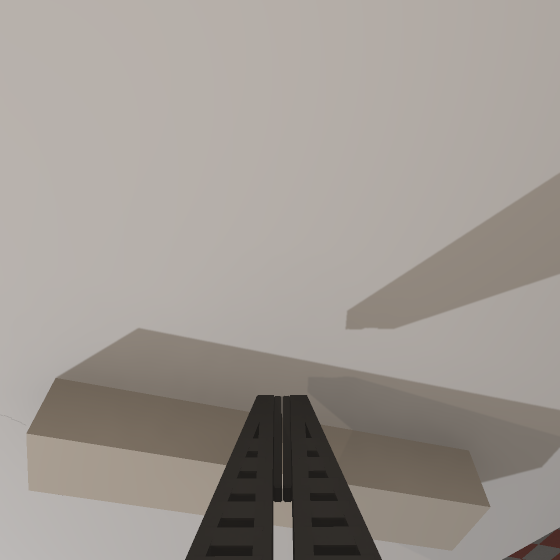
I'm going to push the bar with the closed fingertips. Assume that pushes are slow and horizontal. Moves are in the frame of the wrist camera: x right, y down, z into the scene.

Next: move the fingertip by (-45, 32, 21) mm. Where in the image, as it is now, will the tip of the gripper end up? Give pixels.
(134, 489)

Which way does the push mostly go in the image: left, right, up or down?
left

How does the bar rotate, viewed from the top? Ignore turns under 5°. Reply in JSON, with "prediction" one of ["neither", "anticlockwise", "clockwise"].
{"prediction": "anticlockwise"}
